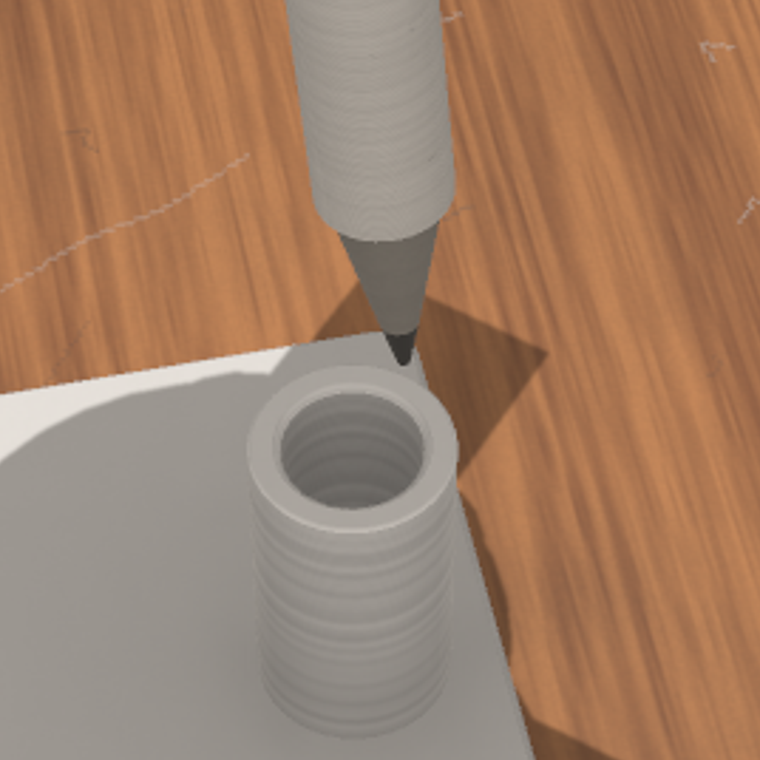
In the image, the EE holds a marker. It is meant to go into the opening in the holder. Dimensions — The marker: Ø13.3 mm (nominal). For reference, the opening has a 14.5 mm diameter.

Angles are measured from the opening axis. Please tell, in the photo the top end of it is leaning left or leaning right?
left
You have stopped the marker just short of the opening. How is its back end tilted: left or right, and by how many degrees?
Left, 5°
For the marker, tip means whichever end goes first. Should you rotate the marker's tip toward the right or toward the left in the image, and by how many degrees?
Toward the left, 5°
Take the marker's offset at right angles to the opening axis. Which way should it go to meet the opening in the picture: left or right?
Left
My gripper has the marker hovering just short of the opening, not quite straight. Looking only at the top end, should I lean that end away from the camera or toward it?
Toward the camera.
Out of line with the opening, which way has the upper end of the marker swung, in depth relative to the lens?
Away from the lens
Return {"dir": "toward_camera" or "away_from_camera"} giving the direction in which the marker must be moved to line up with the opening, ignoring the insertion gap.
{"dir": "toward_camera"}
